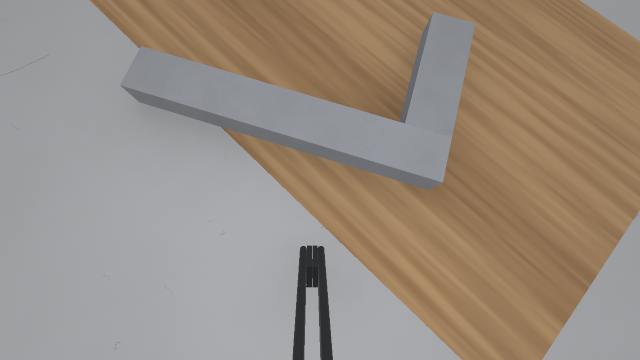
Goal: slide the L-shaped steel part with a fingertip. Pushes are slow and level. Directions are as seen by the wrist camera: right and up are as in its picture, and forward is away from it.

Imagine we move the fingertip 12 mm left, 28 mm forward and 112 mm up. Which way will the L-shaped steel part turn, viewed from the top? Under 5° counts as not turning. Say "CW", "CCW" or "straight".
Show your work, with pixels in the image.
The push goes from (312, 255) to (291, 36).
In the image, it goes mostly up.
The center of mass is at (333, 106).
The push's line passes left of the center of mass.
Pushing up, left of the center of mass, turns it clockwise.
Answer: CW
